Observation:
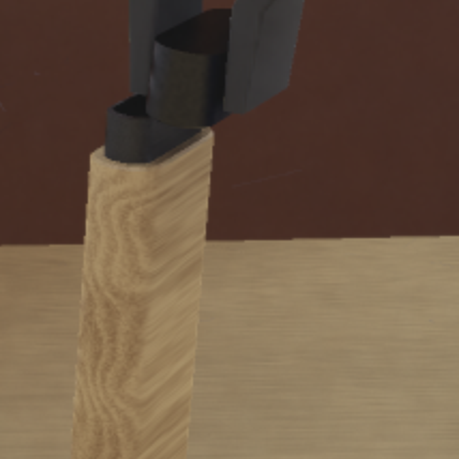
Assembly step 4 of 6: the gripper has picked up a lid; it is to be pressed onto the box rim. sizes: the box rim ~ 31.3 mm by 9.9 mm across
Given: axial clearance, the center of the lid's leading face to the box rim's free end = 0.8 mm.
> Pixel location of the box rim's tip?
(157, 98)
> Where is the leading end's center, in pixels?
(205, 102)
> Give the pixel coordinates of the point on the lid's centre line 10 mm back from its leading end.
(212, 53)
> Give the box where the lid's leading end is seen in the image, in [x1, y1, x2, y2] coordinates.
[145, 77, 262, 129]
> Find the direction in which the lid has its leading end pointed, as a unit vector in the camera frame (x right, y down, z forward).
[-0.11, 0.95, 0.31]
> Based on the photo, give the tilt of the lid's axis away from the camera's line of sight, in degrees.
71°
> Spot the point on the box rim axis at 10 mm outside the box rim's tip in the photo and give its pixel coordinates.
(160, 49)
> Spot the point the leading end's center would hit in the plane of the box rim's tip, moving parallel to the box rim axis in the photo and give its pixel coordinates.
(204, 106)
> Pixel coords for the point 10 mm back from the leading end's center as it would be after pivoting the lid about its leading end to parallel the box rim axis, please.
(209, 52)
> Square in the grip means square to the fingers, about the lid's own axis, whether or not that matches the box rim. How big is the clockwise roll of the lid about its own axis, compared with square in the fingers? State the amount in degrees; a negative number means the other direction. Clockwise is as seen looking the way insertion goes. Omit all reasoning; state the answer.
0
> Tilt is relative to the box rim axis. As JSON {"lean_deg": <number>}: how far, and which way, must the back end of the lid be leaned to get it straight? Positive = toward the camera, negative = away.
{"lean_deg": -2}
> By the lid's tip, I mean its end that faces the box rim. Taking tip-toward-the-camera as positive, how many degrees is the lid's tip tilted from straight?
-2 degrees
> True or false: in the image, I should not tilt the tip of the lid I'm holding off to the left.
True
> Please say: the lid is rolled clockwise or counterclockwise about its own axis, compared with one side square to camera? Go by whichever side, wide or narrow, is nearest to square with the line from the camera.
Clockwise
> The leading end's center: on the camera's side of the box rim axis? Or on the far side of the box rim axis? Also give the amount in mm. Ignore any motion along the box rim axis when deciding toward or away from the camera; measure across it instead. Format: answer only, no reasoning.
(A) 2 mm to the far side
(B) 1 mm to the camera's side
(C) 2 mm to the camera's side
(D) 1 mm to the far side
C
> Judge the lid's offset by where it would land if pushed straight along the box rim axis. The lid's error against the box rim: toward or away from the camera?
Toward
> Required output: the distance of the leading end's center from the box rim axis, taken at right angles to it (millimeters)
10 mm
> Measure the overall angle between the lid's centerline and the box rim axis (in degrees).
4°
